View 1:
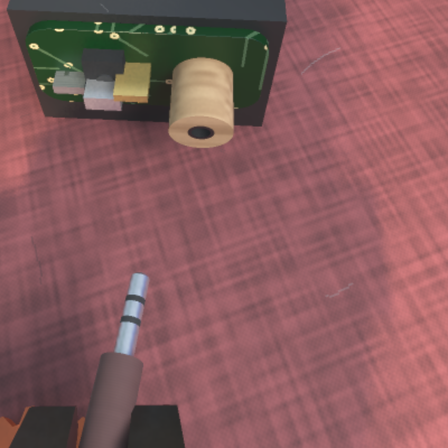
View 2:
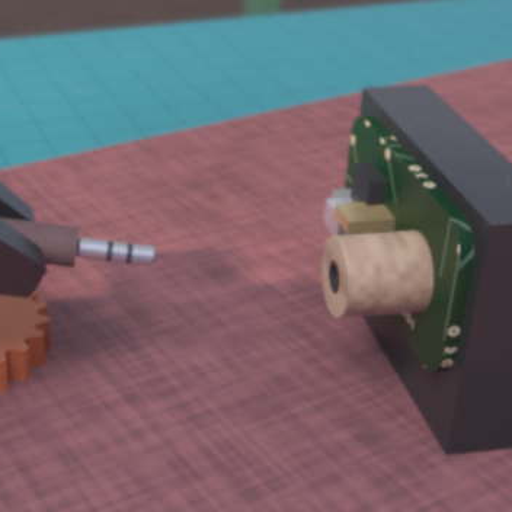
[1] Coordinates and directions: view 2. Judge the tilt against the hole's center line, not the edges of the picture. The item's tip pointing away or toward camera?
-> toward
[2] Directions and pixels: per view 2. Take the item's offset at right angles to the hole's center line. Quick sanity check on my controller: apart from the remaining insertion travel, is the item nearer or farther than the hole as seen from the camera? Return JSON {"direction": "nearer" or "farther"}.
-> {"direction": "farther"}
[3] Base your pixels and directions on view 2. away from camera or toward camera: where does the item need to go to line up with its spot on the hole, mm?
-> toward camera, 8.5 mm
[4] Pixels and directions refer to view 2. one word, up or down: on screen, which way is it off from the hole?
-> up
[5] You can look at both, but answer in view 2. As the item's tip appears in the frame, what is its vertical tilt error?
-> Tip tilted down
